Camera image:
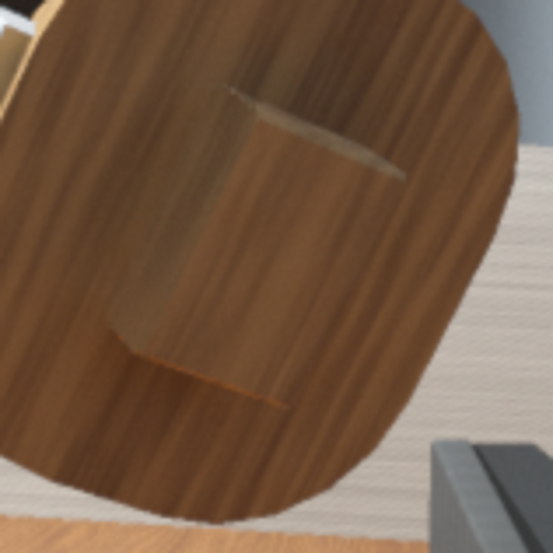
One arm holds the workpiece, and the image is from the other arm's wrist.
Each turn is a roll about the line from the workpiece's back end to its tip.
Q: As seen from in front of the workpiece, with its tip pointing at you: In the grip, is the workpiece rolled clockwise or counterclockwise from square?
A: clockwise
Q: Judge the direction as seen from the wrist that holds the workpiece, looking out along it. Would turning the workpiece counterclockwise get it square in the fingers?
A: no
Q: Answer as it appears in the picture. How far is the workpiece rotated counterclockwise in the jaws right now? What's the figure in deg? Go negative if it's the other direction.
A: -17
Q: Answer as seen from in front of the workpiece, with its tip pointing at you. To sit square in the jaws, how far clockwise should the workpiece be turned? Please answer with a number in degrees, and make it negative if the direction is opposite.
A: -17
